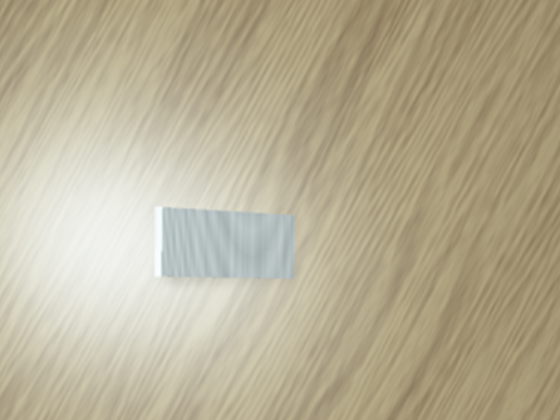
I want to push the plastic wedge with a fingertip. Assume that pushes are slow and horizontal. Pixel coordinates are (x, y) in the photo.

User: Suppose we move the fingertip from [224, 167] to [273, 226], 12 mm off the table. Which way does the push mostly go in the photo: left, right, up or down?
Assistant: down

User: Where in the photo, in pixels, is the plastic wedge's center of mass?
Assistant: [207, 244]

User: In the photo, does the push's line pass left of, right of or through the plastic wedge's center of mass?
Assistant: Right of it

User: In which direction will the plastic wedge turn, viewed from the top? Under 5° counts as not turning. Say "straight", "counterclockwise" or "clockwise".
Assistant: clockwise
